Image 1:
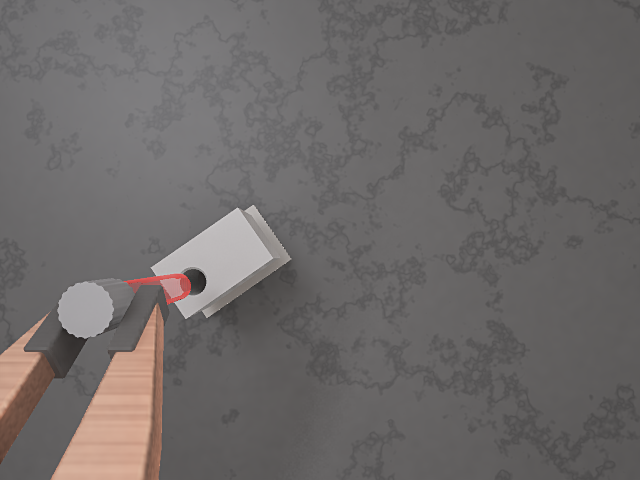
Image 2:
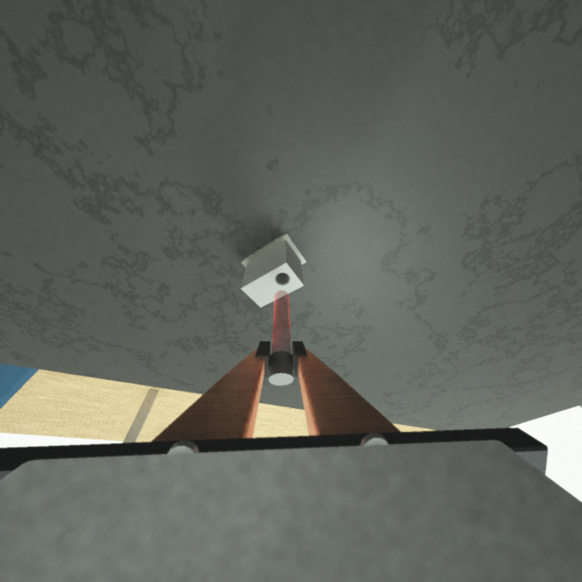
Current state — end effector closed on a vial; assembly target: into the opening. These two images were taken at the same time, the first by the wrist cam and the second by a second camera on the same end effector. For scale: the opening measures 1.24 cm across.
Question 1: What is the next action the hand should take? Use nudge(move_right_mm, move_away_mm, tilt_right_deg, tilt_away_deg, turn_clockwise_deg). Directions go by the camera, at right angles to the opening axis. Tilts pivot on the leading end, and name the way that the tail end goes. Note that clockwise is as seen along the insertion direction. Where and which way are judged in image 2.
nudge(0.5, 0.1, 0, 0, 0)
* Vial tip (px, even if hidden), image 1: (178, 286)
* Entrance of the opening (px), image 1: (192, 282)
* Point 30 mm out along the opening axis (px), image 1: (170, 287)
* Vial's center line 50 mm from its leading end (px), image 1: (122, 300)
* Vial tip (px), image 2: (281, 295)
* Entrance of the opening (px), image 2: (282, 279)
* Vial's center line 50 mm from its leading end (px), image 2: (281, 348)
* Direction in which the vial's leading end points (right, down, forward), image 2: [-0.05, -0.65, 0.76]
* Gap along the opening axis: 21.7 mm
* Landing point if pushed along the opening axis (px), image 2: (281, 279)
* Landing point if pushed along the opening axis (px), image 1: (193, 282)
